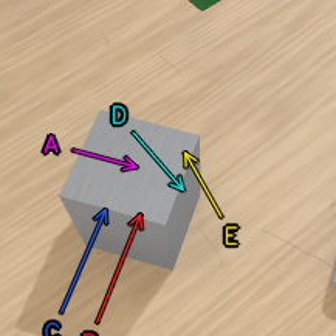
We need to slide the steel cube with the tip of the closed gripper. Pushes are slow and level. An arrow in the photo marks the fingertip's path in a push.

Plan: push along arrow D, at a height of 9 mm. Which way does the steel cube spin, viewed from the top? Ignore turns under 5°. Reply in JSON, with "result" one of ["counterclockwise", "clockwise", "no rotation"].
{"result": "clockwise"}
